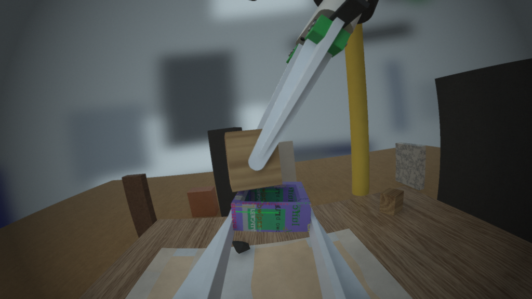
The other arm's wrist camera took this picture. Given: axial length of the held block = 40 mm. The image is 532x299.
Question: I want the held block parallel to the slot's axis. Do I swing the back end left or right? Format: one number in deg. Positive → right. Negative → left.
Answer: 7
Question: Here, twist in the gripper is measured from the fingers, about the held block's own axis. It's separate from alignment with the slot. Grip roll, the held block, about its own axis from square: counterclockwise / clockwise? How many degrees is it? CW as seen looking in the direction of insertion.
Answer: counterclockwise, 5 deg
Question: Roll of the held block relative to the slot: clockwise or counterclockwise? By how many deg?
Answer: counterclockwise, 16 deg
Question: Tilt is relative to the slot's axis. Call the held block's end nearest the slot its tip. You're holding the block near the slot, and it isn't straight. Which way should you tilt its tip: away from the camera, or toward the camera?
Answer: away
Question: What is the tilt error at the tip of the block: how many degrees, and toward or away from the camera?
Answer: 6° toward the camera
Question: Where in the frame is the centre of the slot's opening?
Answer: [271, 192]
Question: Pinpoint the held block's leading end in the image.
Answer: [253, 184]
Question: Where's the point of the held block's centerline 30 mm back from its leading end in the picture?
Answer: [249, 145]
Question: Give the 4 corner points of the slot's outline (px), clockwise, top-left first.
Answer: [250, 184], [293, 185], [298, 200], [243, 200]
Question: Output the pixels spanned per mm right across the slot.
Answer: 1.3
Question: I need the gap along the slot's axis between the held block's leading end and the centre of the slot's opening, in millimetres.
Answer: 6.1 mm
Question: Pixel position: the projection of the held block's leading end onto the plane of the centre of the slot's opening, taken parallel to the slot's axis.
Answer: [254, 192]
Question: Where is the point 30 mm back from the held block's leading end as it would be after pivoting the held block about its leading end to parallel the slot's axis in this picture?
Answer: [253, 144]
